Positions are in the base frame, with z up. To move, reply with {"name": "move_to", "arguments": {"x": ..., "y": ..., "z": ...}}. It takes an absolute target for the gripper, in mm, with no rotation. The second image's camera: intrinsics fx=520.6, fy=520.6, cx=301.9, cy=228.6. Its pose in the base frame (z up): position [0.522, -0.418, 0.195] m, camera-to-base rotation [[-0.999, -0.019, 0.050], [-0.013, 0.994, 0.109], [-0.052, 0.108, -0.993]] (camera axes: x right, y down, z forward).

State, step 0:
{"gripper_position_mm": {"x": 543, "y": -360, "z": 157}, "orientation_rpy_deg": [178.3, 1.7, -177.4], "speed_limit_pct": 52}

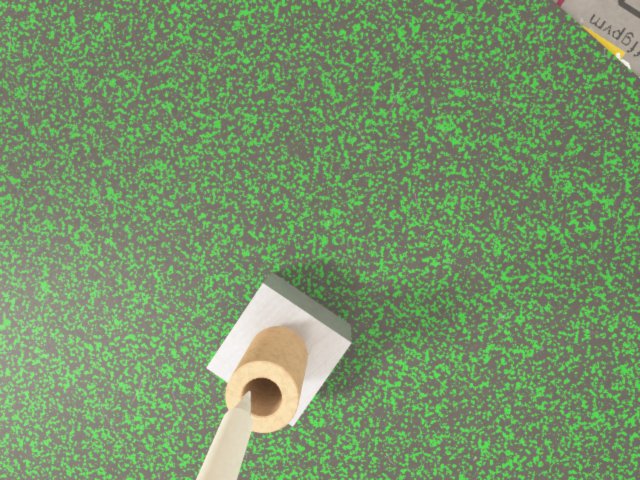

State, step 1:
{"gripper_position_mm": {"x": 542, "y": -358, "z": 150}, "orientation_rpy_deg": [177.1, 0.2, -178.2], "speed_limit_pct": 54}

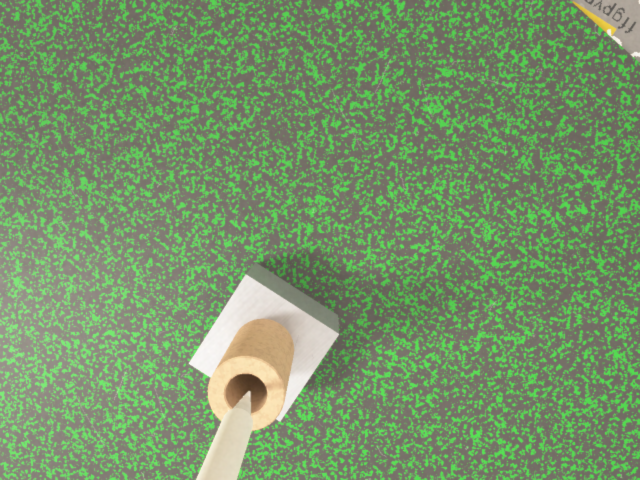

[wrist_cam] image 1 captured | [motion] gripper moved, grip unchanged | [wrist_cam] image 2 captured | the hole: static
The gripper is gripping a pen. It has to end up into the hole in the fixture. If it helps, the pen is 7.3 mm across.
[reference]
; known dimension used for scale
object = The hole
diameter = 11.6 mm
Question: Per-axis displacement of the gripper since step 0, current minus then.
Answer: {"x": -1, "y": 2, "z": -7}
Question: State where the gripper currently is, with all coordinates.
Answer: {"x": 542, "y": -358, "z": 150}
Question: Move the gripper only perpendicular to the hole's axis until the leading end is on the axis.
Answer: {"name": "move_to", "arguments": {"x": 543, "y": -357, "z": 150}}
